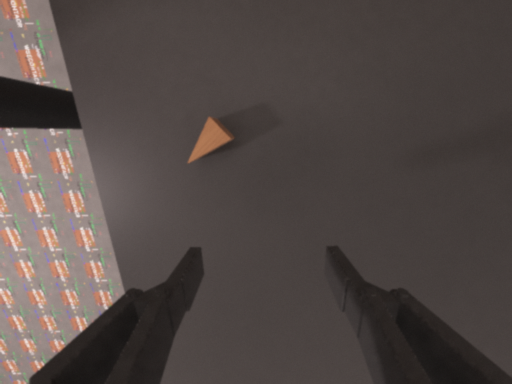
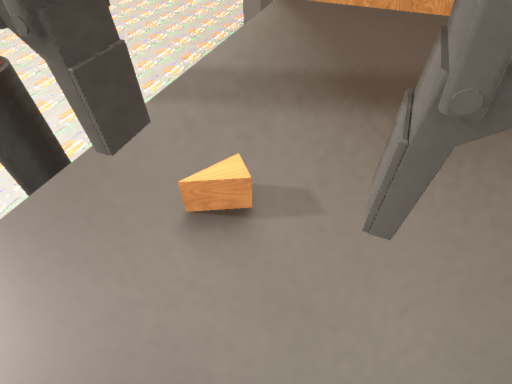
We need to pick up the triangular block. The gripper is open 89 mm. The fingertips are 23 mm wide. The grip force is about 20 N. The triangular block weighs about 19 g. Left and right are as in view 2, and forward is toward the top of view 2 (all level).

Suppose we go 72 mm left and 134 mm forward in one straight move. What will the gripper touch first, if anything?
Nothing
